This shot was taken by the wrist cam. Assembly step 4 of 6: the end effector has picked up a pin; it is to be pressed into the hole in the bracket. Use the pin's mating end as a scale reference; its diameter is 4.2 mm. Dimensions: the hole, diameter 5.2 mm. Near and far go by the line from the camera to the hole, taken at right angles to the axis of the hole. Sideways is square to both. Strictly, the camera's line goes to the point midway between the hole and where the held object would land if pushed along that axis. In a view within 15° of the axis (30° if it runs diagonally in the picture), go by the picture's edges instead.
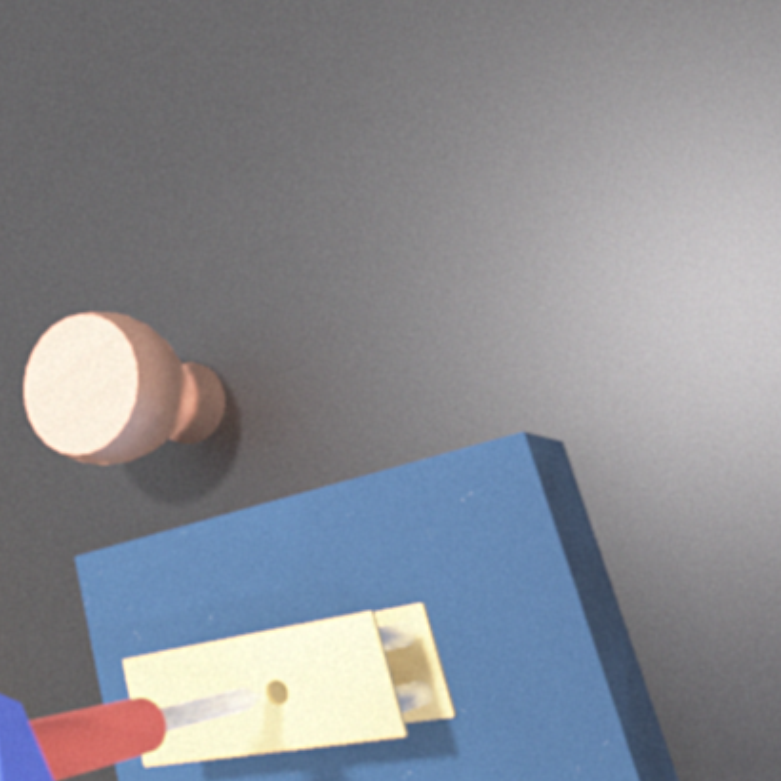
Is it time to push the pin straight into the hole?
Yes. It's lined up and straight, so push it straight in.

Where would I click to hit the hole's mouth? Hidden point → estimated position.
(277, 692)

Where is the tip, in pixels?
(260, 694)

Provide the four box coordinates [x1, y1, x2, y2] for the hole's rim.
[265, 679, 288, 705]

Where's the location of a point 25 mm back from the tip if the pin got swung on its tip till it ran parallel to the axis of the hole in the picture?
(195, 711)

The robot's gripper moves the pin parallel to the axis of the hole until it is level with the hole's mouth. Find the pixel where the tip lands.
(275, 690)

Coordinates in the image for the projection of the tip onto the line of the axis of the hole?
(262, 696)
